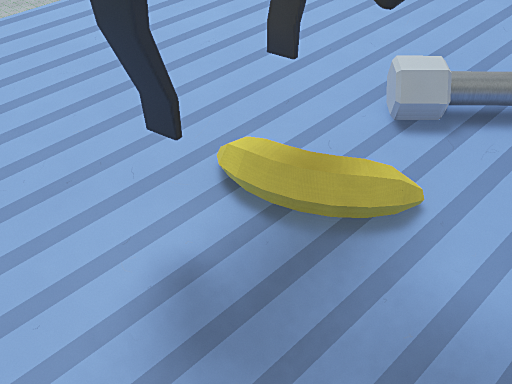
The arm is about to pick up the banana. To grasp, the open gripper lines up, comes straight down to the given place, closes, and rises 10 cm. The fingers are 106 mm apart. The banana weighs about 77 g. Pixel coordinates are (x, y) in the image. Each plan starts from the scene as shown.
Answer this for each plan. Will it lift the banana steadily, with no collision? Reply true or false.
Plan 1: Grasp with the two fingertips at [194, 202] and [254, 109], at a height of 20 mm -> false
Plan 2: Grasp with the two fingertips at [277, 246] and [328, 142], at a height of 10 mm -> true
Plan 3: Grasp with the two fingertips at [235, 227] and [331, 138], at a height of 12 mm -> true
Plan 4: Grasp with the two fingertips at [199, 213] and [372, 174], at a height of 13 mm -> false
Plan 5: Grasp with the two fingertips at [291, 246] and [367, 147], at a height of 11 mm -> true
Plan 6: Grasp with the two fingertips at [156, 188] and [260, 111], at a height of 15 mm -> false
